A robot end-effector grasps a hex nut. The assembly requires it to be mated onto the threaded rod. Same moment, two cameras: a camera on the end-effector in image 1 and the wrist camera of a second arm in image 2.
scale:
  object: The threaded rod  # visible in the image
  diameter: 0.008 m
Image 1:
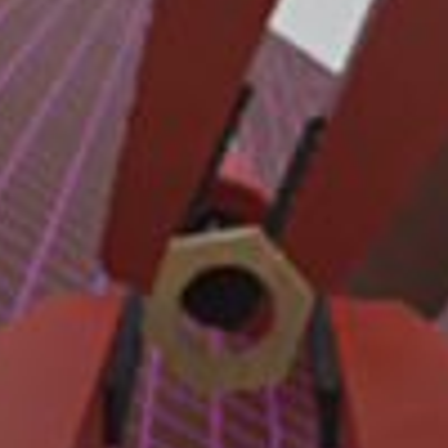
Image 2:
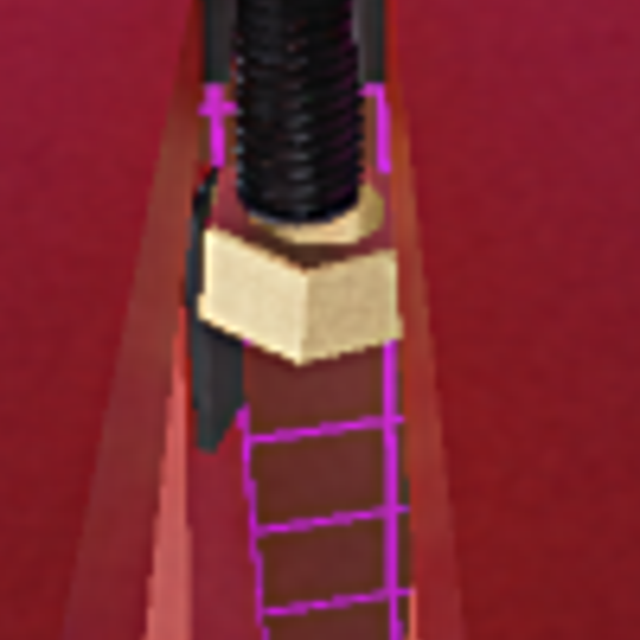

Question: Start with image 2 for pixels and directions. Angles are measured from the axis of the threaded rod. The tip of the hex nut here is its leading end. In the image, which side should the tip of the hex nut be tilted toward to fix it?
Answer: Left

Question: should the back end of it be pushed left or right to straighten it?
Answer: right

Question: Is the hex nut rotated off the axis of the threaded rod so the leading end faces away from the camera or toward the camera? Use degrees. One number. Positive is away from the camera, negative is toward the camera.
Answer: 2

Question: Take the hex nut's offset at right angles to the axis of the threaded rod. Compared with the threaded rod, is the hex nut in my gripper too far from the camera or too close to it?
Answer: It's too far from the camera.

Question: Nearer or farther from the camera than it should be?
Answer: farther
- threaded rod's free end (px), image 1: (220, 287)
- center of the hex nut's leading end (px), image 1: (227, 305)
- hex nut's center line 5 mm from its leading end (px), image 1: (226, 312)
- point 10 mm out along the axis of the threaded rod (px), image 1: (224, 306)
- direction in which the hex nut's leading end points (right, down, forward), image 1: [0.01, 0.05, 1.00]
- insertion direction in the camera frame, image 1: [-0.03, 0.00, 1.00]
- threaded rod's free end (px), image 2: (299, 194)
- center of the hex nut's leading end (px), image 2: (316, 206)
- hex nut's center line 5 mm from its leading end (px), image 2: (311, 271)
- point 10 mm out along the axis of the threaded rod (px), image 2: (299, 321)
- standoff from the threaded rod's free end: 1.6 mm
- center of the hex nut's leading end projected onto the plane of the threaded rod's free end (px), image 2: (316, 185)
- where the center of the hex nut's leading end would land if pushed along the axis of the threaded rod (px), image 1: (226, 302)

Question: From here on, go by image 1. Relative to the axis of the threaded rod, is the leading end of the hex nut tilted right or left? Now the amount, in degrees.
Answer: right, 3°

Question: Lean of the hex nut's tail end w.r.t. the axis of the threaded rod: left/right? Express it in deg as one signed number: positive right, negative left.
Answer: -3
